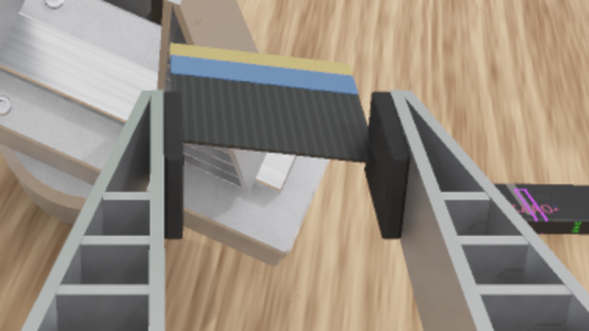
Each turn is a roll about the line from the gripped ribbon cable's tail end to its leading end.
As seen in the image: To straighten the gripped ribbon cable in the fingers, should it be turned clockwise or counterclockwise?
counterclockwise

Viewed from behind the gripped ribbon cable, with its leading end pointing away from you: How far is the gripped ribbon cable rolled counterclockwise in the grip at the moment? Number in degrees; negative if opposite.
-7

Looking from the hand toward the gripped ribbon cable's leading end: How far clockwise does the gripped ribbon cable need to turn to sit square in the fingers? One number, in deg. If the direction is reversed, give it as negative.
-7

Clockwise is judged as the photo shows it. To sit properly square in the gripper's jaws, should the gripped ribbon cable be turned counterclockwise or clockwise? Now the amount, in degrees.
counterclockwise, 7 degrees
